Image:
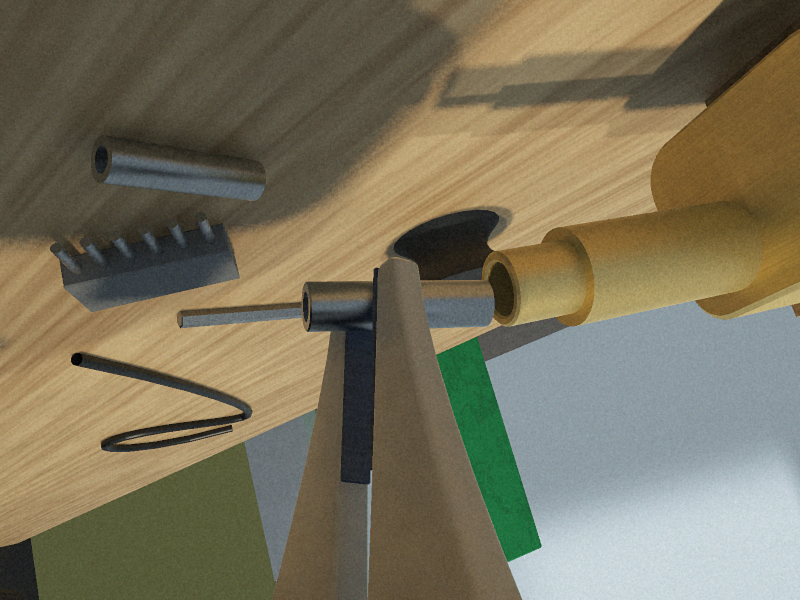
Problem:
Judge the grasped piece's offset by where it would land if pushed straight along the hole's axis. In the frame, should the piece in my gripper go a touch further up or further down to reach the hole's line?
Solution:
up
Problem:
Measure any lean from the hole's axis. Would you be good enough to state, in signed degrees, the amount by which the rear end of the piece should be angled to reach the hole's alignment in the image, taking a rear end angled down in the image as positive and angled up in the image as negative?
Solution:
+9°
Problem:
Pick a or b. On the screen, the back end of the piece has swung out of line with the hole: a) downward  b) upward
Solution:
b
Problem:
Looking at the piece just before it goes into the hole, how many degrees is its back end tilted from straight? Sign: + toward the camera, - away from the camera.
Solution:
-2°
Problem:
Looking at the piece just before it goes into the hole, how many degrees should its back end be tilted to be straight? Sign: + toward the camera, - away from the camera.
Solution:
+2°
